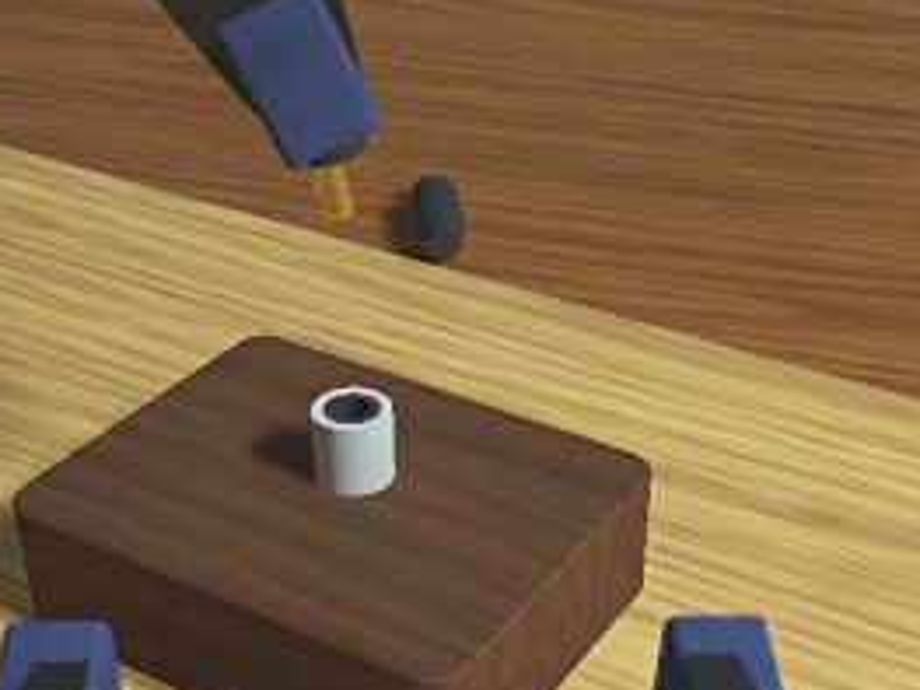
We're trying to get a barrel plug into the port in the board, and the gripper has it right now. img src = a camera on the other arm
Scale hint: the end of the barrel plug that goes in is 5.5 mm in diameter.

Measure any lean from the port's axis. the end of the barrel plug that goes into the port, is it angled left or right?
right

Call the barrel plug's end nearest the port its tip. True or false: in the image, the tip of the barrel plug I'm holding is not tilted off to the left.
True

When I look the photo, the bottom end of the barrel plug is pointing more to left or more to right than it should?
right

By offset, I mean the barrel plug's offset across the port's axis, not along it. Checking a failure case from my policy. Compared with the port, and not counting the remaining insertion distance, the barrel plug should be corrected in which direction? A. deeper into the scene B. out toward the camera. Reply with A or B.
B

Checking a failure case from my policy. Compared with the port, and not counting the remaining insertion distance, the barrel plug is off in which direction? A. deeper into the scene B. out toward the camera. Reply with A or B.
A
